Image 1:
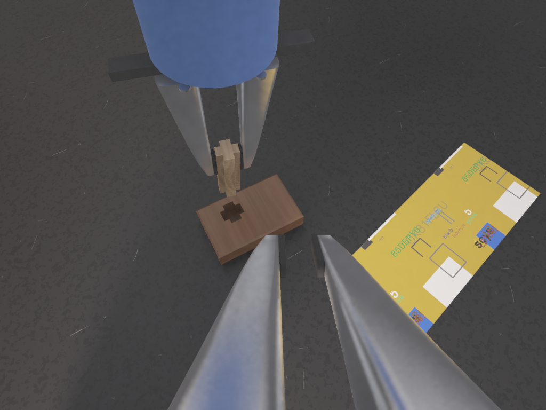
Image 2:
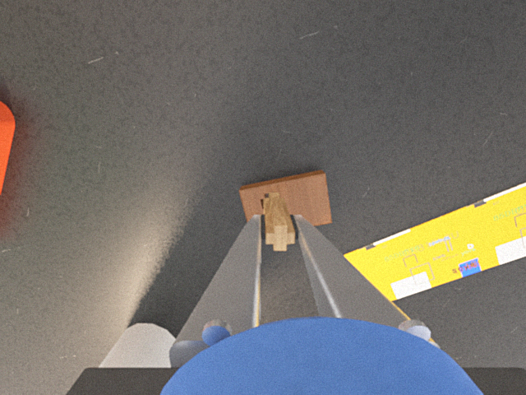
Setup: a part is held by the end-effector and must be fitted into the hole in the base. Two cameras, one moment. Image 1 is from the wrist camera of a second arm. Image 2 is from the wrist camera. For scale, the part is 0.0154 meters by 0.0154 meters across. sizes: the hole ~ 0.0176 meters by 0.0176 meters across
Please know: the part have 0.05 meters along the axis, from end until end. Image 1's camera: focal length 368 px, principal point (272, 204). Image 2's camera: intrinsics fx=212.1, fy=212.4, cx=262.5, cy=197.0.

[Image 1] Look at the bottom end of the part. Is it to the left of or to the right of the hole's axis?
right
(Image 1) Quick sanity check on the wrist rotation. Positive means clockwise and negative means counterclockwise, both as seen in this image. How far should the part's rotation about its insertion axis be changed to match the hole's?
-12.6°
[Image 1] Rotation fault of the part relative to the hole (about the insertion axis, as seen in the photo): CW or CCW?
CW
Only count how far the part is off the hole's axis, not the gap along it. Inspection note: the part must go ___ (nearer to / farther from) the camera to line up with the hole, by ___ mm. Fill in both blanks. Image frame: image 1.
Nearer to, 8.8 mm
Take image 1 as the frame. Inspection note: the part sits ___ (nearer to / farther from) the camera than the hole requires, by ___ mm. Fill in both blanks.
Farther from, 8.8 mm
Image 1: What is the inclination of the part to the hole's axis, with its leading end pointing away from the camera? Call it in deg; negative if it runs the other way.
2.6
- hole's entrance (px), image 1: (232, 212)
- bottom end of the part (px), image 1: (229, 187)
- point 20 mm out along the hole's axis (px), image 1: (229, 200)
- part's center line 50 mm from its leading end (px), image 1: (226, 149)
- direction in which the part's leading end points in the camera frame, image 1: [-0.08, 0.44, 0.89]
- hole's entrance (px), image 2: (271, 202)
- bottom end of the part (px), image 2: (273, 202)
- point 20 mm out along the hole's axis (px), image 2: (270, 211)
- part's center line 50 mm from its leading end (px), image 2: (280, 238)
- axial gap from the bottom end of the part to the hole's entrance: 23.5 mm
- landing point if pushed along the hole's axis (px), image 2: (274, 192)
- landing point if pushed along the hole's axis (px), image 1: (232, 202)
